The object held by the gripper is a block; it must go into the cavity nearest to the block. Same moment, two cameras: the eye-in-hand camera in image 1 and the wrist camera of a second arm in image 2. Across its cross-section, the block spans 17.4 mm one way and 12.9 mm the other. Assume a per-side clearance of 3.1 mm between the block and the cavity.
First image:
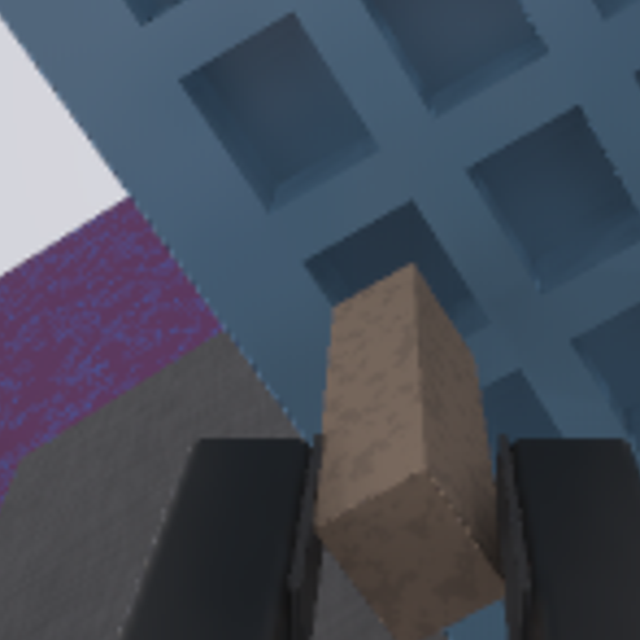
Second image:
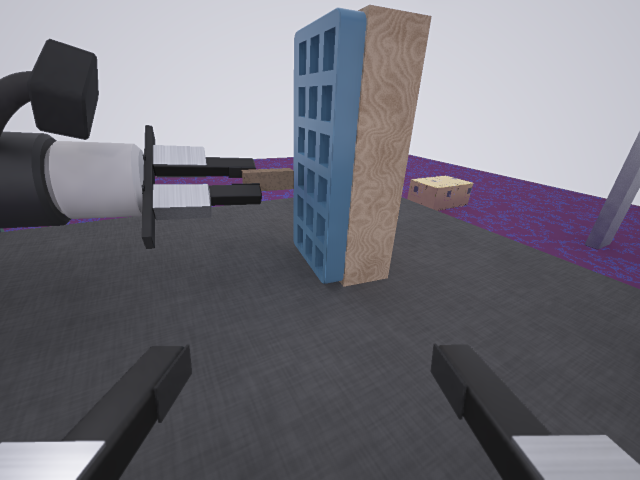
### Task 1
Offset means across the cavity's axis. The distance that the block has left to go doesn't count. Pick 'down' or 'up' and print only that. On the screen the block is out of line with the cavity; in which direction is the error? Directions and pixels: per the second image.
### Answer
down
